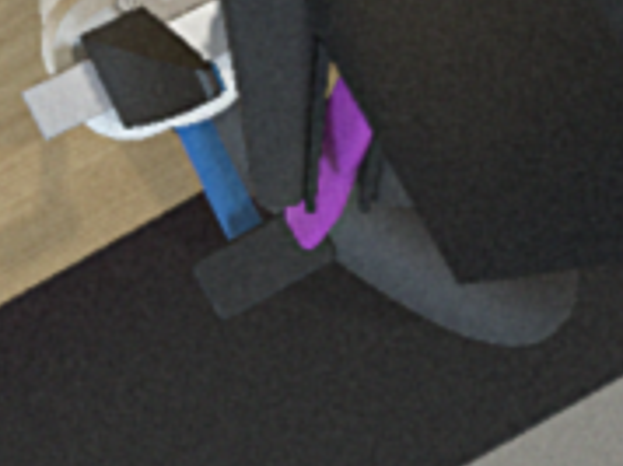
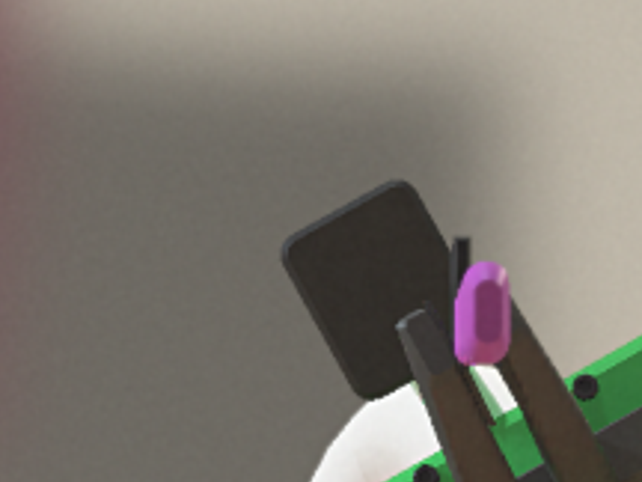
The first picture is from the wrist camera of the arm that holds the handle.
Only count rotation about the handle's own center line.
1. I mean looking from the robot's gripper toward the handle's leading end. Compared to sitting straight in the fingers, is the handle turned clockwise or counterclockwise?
Counterclockwise
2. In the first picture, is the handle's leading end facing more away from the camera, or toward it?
Away
